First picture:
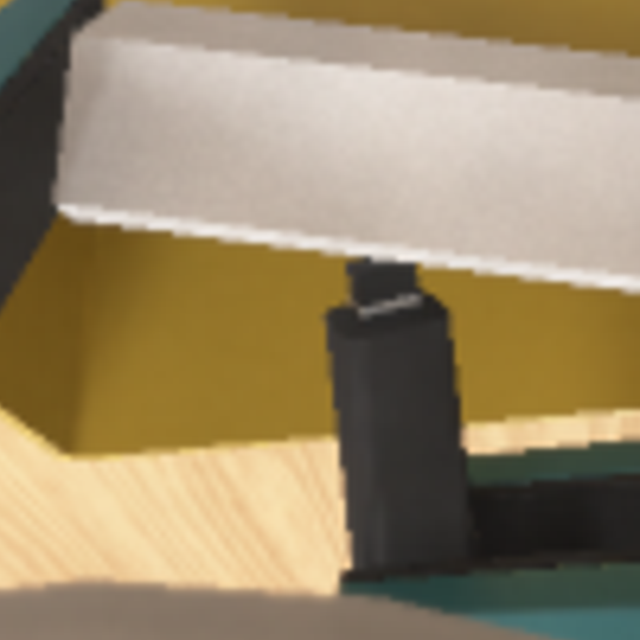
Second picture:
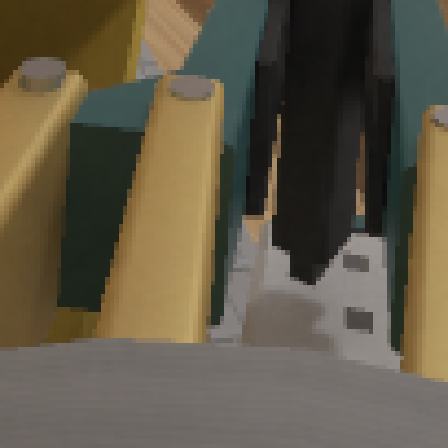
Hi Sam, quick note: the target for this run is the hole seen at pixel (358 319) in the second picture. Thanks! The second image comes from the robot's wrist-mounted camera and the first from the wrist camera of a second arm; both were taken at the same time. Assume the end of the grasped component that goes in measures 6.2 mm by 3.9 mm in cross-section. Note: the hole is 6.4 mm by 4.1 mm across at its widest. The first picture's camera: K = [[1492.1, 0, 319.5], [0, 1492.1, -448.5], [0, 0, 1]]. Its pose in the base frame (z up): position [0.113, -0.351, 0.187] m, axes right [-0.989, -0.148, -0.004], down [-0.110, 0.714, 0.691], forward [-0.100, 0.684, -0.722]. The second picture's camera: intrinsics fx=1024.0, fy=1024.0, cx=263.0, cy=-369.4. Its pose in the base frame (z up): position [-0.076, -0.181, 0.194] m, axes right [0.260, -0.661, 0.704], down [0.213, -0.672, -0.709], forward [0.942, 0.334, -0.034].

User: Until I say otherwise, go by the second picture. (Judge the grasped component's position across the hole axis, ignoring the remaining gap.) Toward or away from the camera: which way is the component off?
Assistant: Away from the camera

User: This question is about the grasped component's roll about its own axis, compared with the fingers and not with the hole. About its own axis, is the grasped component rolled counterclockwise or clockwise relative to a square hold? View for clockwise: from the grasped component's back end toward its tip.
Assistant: clockwise

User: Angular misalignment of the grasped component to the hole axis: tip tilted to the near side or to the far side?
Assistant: far side

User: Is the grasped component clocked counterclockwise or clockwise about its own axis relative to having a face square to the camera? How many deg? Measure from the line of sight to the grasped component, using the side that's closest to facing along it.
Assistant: Unclear from this view: somewhere between 46° clockwise and 1° counterclockwise. A closer look or another angle would help.

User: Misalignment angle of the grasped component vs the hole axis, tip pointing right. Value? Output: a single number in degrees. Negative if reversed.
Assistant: 2

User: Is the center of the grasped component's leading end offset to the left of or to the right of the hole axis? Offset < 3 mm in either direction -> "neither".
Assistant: left

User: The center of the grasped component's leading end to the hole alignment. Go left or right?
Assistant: right

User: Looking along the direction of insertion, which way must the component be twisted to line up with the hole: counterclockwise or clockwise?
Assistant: counterclockwise

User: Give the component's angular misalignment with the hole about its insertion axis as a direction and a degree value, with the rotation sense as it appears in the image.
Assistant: clockwise 23 deg
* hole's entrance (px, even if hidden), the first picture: (406, 243)
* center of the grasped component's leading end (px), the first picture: (380, 260)
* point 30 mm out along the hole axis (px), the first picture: (378, 580)
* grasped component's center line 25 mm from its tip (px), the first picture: (409, 521)
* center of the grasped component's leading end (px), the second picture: (310, 271)
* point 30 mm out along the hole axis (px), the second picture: (384, 94)
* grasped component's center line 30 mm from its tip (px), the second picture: (326, 65)
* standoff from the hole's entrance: 4.1 mm
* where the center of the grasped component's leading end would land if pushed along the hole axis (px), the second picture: (306, 302)
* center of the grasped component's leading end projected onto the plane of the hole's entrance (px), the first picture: (383, 218)

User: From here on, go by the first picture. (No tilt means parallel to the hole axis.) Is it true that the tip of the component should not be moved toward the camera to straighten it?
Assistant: Yes

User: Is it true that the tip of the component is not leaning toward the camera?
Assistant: No

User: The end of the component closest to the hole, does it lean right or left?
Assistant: It leans left.

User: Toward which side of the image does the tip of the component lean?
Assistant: Left
